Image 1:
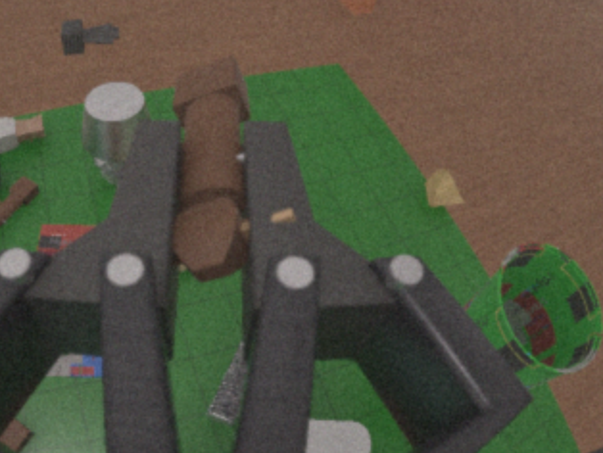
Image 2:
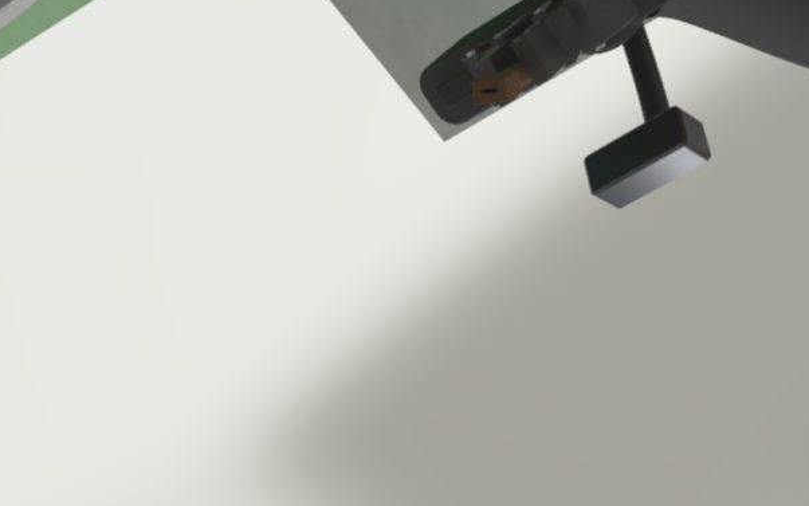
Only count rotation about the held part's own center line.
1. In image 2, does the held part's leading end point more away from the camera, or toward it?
toward
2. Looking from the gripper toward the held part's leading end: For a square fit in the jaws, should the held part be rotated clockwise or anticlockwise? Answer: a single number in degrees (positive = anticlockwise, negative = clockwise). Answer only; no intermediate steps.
-23
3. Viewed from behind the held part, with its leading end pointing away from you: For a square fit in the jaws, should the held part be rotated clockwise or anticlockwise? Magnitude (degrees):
clockwise, 23°
